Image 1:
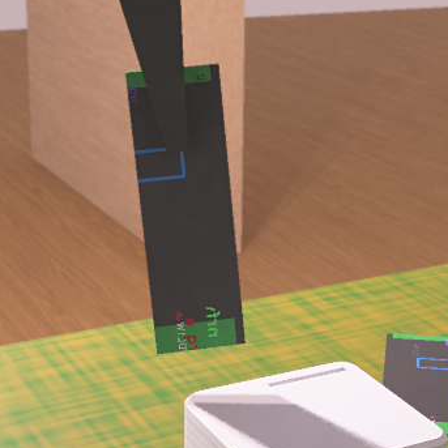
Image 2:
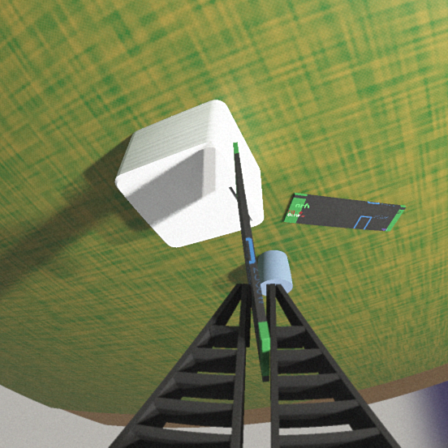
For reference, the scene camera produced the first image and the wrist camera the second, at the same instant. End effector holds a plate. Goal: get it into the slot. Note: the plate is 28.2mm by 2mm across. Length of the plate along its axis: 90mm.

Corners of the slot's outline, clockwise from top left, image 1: (266, 383), (343, 367), (347, 370), (270, 386)
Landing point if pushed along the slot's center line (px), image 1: (201, 381)
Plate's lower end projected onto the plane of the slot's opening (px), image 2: (236, 153)
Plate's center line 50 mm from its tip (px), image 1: (185, 196)
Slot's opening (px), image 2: (240, 205)
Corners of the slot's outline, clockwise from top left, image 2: (226, 187), (231, 186), (253, 221), (248, 222)
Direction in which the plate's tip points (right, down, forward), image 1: [0.07, 0.97, 0.24]
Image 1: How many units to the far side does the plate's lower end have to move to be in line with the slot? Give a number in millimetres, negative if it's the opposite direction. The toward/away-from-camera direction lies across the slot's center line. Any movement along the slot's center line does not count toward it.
3.9
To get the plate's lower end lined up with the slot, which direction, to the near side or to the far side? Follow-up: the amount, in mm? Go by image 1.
Far side, 3.9 mm
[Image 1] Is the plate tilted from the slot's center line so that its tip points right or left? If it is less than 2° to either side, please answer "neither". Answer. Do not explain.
Right
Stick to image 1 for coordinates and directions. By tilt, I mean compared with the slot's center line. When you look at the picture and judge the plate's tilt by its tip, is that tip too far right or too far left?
The tip is too far right.
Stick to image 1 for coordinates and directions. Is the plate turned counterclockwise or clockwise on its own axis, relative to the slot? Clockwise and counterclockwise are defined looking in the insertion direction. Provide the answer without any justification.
Clockwise
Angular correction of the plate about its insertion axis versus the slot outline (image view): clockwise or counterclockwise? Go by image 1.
counterclockwise
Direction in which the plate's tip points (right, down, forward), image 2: [-0.14, -0.53, 0.83]
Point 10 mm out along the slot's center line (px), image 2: (240, 219)
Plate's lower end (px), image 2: (236, 169)
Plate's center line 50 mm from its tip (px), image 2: (248, 254)
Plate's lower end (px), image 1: (201, 348)
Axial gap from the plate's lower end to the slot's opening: 11.6 mm
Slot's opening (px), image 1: (307, 376)
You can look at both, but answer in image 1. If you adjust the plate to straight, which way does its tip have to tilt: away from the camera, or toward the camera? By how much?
Away from the camera, 4 degrees
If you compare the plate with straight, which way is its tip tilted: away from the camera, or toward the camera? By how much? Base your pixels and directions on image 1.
Toward the camera, 4 degrees
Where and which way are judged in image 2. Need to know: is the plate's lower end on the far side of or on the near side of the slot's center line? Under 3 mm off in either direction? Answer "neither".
Near side
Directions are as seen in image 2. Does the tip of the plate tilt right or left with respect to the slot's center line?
Left
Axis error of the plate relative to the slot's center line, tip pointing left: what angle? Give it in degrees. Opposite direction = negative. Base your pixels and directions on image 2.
4
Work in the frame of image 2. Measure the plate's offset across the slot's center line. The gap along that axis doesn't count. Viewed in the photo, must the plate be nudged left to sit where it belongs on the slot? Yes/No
No
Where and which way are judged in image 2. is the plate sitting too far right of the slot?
no
